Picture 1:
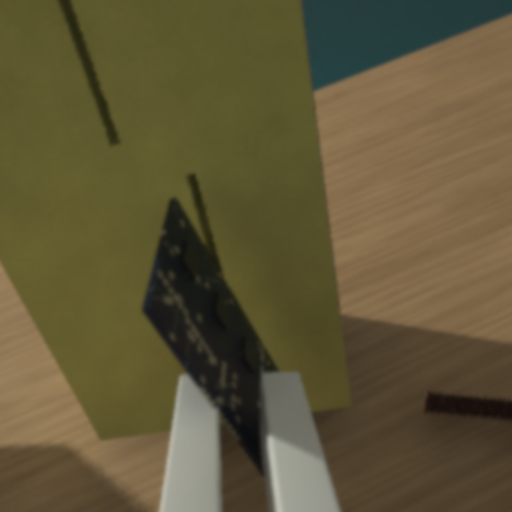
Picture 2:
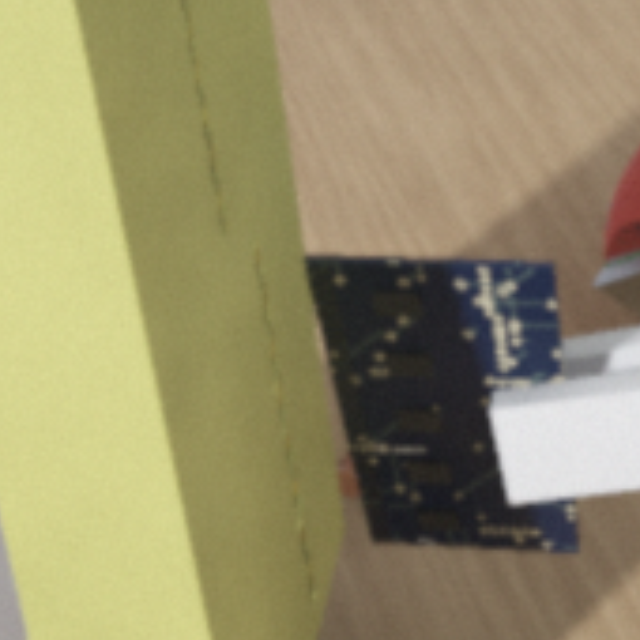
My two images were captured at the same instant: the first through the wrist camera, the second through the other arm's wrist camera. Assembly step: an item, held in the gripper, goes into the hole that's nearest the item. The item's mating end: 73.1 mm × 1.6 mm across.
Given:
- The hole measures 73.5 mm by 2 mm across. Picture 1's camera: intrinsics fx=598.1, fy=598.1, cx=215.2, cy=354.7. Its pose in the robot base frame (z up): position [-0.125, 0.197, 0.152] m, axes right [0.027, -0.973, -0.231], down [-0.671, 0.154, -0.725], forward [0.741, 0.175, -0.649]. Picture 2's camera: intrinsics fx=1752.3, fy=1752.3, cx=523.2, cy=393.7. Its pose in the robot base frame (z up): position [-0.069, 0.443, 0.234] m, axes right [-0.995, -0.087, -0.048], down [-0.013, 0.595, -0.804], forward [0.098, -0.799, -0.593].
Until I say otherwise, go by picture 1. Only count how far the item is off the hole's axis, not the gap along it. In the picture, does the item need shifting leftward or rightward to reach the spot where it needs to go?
It needs shifting leftward.
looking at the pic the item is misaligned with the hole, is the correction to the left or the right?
to the left
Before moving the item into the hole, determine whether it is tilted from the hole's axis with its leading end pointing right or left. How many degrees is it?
2° right
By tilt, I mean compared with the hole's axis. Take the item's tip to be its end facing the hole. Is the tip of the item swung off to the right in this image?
Yes.
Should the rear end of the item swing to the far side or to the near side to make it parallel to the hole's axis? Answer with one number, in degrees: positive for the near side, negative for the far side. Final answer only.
+1
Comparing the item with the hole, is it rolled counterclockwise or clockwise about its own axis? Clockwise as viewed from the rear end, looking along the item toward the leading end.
Counterclockwise
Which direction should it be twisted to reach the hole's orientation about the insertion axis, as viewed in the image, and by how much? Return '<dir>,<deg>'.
clockwise,14
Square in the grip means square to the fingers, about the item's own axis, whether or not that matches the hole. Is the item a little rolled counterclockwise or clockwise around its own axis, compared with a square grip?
Counterclockwise
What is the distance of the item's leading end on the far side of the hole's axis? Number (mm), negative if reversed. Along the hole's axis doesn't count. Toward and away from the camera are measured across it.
-1.9
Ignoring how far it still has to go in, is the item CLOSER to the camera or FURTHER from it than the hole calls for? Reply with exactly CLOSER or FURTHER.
CLOSER
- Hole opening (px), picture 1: (227, 305)
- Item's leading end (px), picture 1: (245, 319)
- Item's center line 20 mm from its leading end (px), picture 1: (243, 377)
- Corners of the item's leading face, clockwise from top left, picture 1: (173, 204), (179, 201), (301, 407), (295, 408)
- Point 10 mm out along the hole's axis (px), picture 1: (227, 330)
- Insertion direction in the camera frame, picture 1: [0.03, -0.67, 0.74]
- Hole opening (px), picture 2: (286, 433)
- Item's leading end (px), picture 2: (340, 411)
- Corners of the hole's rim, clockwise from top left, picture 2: (258, 245), (313, 588), (311, 596), (255, 252)
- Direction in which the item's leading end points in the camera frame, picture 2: [-0.99, -0.04, 0.13]
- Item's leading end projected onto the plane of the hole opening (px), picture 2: (291, 411)
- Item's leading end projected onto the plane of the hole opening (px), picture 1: (245, 299)
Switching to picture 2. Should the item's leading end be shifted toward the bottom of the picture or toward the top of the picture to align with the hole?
Down
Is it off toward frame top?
Yes
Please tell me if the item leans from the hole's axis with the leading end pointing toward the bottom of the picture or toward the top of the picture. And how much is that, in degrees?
2° up
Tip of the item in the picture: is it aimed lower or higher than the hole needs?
higher
